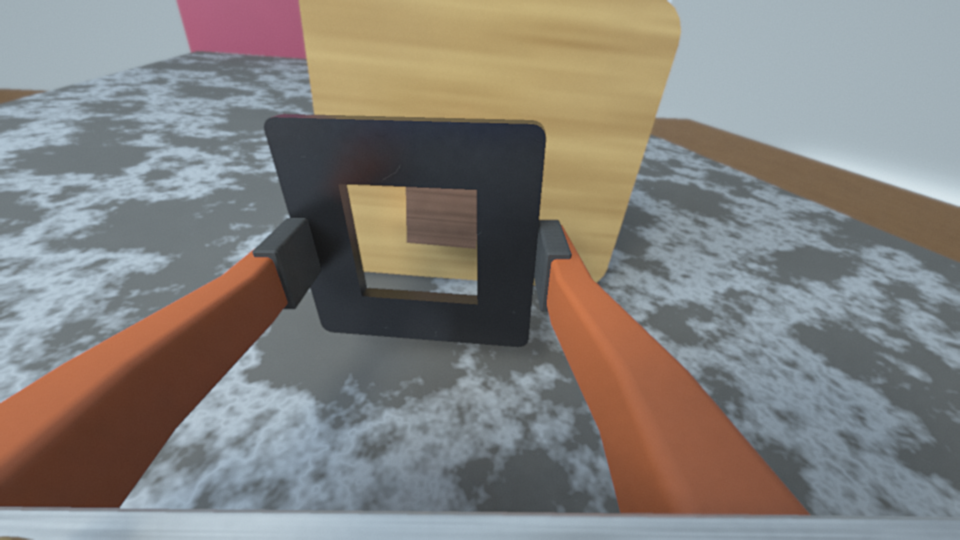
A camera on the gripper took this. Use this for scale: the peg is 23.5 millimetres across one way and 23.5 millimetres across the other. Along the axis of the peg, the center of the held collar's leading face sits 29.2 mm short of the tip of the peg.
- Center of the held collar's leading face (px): (417, 240)
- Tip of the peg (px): (442, 214)
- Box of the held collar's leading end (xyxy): [271, 113, 547, 338]
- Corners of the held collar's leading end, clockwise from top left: (271, 113), (547, 120), (528, 338), (329, 322)
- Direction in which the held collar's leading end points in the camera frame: [0.11, -0.52, 0.84]
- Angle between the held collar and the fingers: 6°
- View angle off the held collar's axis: 33°
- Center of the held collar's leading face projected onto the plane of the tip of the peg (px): (431, 195)

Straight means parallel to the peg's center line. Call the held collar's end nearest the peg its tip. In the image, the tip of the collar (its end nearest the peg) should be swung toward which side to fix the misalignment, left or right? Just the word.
left

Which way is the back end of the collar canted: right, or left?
It's canted left.

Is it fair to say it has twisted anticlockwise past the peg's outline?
Yes

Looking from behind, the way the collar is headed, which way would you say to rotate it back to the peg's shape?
Clockwise.

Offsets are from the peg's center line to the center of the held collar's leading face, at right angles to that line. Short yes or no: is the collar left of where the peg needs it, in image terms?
Yes

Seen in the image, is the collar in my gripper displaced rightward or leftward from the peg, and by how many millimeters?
Leftward, 5 mm

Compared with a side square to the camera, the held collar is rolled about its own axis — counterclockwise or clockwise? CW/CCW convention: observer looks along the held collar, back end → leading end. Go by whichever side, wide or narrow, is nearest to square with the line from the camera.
Counterclockwise

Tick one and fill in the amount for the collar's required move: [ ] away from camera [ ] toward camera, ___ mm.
Away from camera, 5 mm
